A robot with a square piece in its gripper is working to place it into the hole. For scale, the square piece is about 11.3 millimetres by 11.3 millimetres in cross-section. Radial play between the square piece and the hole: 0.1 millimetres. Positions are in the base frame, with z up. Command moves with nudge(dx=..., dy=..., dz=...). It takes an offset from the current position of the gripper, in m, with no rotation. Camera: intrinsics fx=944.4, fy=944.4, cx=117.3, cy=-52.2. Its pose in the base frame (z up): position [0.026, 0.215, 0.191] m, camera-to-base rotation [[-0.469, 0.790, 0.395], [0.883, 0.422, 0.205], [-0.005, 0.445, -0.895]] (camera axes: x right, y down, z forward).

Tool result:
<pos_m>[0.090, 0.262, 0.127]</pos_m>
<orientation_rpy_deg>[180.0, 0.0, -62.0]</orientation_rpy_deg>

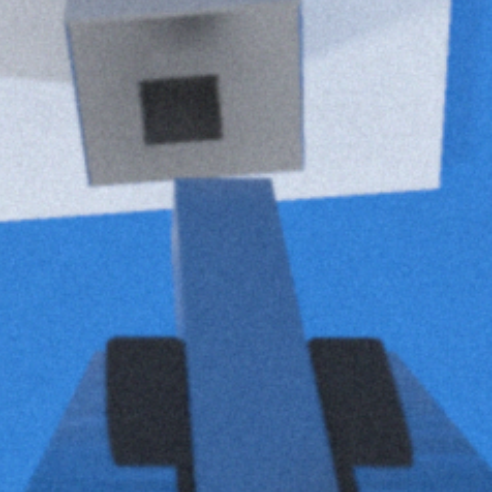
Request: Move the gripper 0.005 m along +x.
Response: nudge(dx=0.005, dy=0.000, dz=0.000)

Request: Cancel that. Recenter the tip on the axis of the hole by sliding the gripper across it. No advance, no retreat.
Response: nudge(dx=0.004, dy=-0.001, dz=0.000)
